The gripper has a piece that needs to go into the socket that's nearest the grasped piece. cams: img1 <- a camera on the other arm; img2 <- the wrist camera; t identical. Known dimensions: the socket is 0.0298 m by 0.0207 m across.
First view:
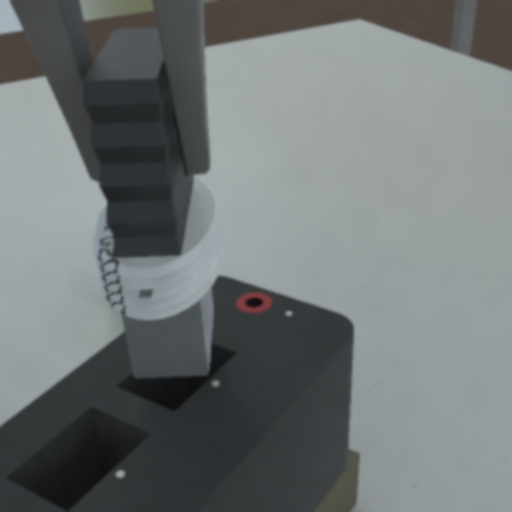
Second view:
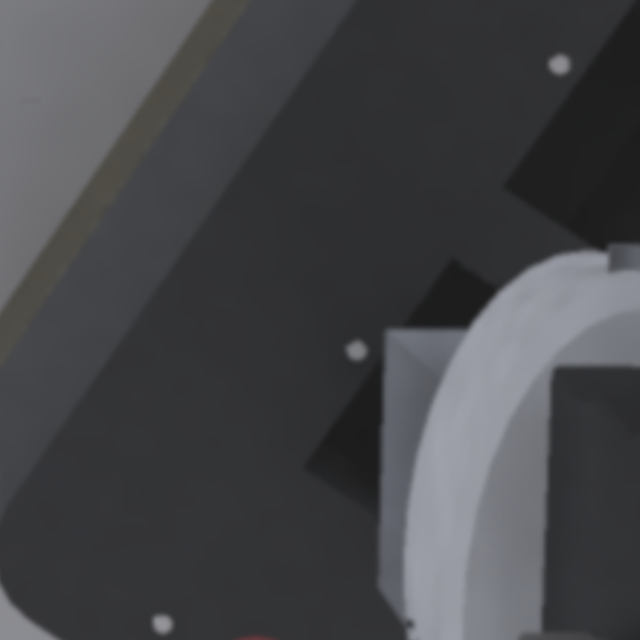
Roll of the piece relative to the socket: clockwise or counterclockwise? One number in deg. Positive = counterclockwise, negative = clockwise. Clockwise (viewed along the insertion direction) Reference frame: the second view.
33.3

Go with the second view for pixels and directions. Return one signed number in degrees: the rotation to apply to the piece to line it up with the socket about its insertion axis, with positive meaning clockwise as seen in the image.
33.3

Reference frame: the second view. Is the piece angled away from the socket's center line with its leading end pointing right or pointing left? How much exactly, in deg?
0.6° left

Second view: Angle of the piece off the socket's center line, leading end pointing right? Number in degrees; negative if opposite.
-0.6

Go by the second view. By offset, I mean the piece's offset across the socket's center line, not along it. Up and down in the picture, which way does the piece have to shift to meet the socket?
Up

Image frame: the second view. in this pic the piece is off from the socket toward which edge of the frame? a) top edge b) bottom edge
b
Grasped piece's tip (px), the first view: (176, 345)
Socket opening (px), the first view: (178, 369)
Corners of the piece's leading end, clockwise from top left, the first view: (148, 319), (212, 316), (207, 375), (136, 378)
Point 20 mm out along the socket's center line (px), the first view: (170, 311)
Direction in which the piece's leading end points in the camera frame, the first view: [0.02, 0.80, 0.60]
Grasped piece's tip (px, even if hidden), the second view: (470, 456)
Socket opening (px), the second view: (451, 412)
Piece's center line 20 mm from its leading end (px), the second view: (538, 522)
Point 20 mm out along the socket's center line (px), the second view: (513, 470)
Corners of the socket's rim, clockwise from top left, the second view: (452, 257), (604, 356), (451, 566), (302, 467)
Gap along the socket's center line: 6.0 mm
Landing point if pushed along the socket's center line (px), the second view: (452, 439)
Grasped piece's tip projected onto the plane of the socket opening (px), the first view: (178, 362)
